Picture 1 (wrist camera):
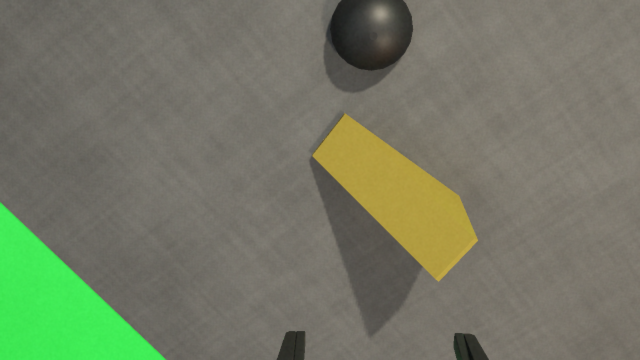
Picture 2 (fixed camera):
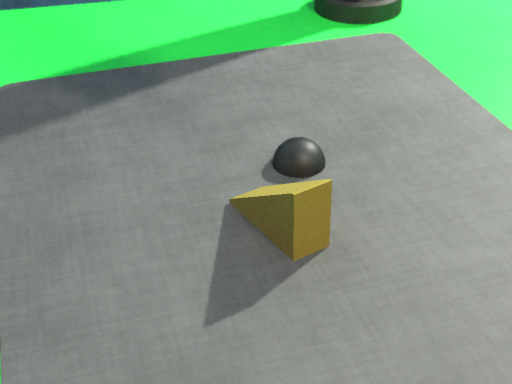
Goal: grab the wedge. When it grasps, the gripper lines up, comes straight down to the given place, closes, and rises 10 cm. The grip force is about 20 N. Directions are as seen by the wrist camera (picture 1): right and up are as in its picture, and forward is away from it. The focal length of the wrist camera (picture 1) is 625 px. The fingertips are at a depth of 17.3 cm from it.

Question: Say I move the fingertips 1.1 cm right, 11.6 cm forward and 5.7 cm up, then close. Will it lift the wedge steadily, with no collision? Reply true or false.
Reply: false

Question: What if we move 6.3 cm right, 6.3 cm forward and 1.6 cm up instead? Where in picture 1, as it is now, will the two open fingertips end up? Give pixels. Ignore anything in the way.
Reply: (475, 252) and (585, 253)

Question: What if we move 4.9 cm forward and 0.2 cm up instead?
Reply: (308, 298) and (424, 299)

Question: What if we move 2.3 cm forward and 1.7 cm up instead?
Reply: (308, 264) and (439, 266)
